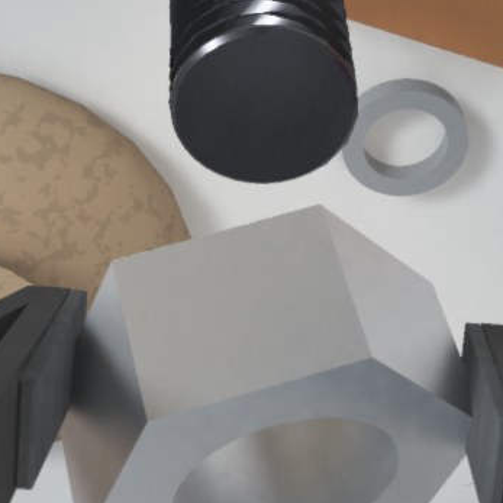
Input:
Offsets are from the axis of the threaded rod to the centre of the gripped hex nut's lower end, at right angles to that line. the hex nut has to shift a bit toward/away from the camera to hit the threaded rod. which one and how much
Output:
toward, 12 mm
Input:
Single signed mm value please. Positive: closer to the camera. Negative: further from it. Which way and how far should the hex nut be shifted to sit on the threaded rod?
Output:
12
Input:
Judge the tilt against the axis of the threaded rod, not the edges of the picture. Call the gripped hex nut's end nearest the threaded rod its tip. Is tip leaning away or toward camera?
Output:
toward
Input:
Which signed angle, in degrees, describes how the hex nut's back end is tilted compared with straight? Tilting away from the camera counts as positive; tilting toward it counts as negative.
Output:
+12°
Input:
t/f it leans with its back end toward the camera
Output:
false
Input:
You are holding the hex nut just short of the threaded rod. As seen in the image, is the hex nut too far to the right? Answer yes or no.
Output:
No
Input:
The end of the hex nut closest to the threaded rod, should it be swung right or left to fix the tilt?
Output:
It should be swung right.
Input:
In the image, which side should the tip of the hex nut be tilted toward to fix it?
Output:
Right
